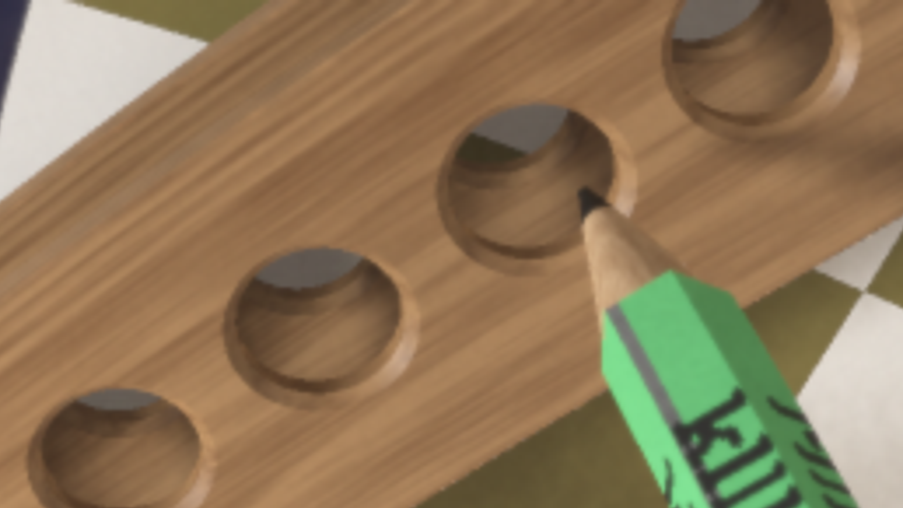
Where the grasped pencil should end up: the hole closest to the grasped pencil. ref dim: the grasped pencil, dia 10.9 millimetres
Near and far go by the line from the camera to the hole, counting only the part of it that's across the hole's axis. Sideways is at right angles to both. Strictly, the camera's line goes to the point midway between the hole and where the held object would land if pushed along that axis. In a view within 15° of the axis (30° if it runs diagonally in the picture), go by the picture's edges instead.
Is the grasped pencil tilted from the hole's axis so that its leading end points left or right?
left
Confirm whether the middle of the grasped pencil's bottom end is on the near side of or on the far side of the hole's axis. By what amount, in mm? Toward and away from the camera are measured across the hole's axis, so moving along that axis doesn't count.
near side, 2.7 mm
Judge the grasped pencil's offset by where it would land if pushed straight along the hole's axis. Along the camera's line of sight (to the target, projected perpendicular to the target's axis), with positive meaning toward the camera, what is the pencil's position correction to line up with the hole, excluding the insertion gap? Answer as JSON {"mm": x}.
{"mm": -2.7}
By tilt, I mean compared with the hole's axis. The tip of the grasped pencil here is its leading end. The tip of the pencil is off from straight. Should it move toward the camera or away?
away
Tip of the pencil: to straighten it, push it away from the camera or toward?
Away
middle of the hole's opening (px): (537, 189)
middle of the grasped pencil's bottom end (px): (584, 192)
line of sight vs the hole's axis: 28.1 degrees
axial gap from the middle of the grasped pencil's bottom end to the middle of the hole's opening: 8.5 mm
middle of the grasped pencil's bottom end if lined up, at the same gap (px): (558, 235)
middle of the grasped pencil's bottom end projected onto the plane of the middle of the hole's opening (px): (561, 147)
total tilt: 10.1 degrees
